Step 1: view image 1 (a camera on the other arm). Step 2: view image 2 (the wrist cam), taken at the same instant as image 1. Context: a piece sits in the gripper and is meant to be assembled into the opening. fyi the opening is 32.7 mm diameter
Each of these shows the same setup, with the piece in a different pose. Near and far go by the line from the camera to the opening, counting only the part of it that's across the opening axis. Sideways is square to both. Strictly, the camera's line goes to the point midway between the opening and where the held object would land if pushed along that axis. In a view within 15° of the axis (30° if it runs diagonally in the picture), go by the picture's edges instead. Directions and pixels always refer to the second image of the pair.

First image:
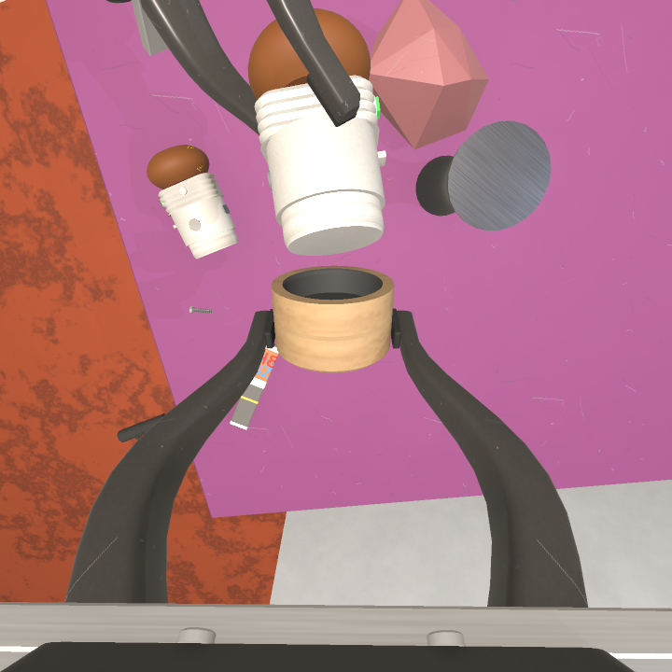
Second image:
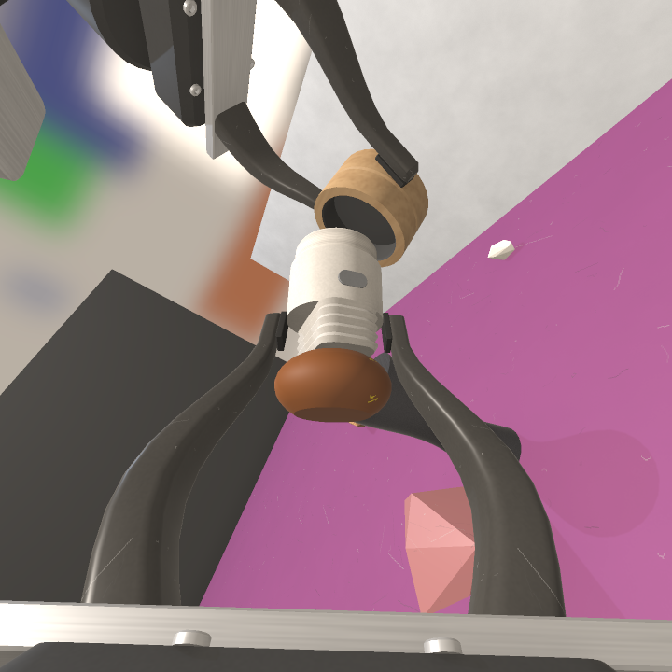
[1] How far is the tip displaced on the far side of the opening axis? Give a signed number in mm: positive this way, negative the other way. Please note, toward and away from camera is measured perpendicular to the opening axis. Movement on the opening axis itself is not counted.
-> 1.0

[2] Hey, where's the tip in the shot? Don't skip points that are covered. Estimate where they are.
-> (336, 253)

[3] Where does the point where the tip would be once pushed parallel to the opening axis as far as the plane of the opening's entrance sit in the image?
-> (353, 229)

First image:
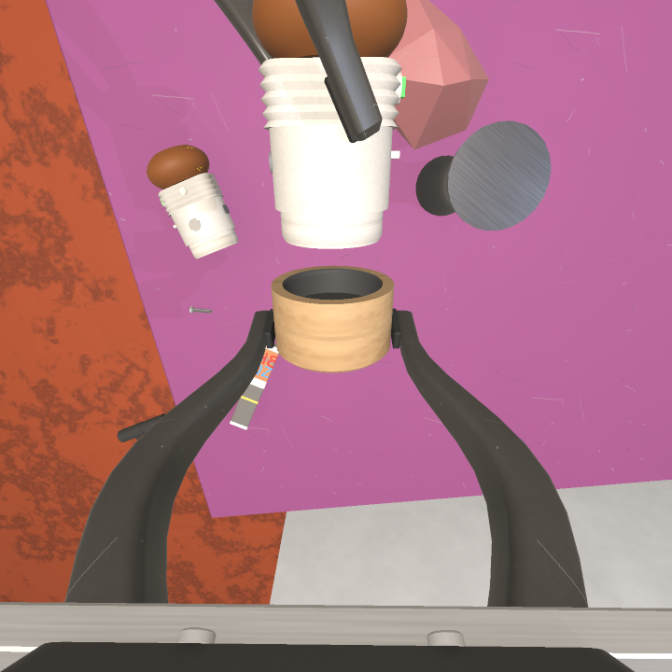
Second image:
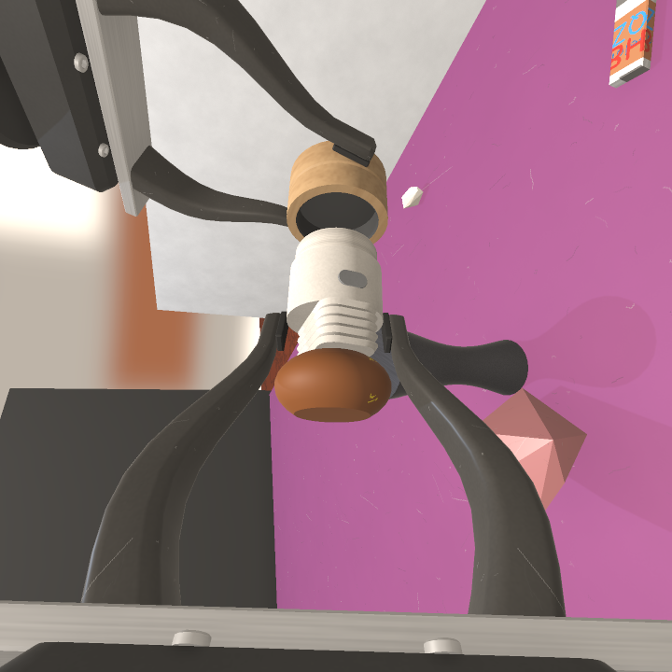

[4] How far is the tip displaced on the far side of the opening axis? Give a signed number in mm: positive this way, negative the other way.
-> 0.0

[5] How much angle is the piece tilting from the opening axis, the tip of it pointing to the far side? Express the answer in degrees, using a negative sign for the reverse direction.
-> 0

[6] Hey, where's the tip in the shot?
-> (336, 253)

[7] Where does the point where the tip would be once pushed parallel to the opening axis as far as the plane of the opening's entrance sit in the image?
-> (337, 223)

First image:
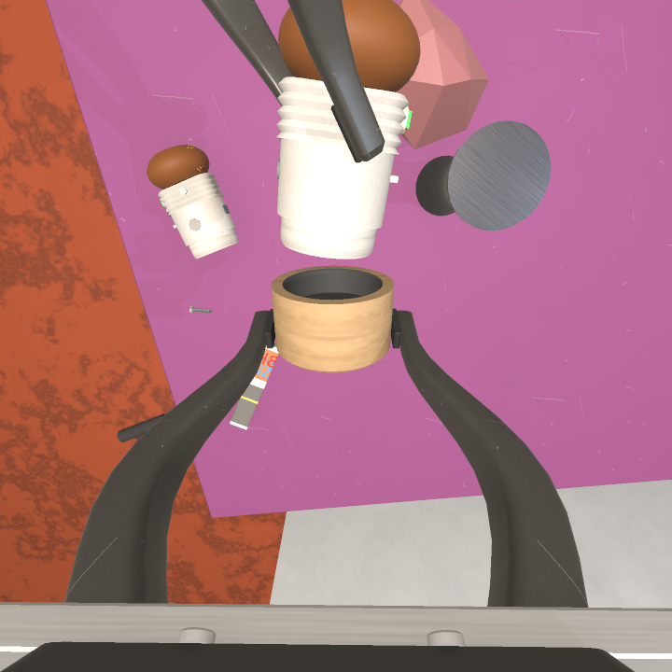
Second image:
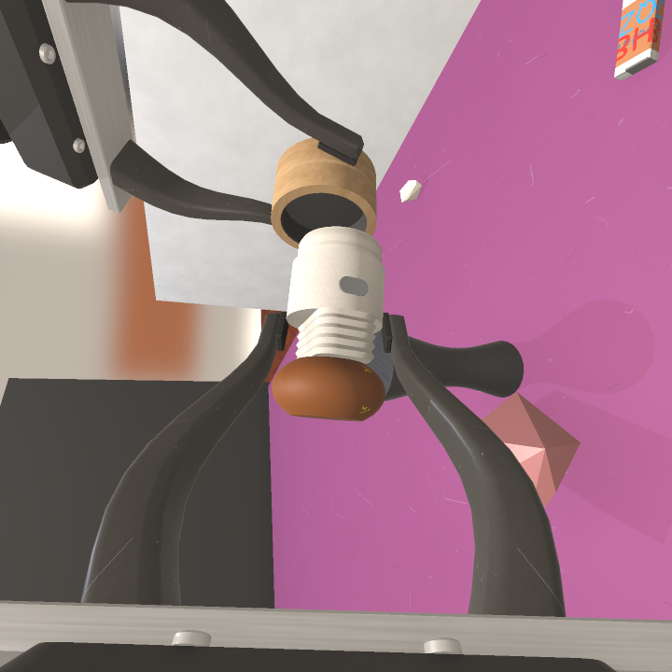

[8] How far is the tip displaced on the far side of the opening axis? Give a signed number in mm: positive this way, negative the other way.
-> 0.1

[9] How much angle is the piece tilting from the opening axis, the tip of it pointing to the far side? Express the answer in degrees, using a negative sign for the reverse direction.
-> -7

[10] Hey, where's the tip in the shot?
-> (340, 248)

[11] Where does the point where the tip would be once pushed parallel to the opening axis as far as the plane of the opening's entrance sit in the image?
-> (341, 225)
